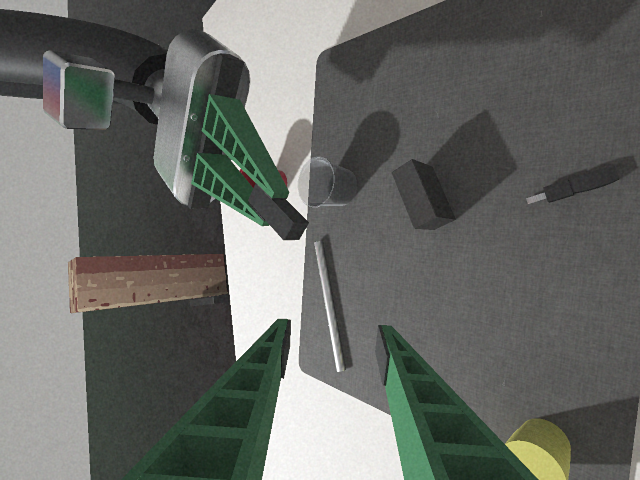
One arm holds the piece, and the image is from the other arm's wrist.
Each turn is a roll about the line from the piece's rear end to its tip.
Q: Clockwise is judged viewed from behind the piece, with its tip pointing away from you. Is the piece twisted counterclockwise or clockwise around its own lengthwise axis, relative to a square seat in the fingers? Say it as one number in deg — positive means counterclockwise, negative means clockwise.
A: 8
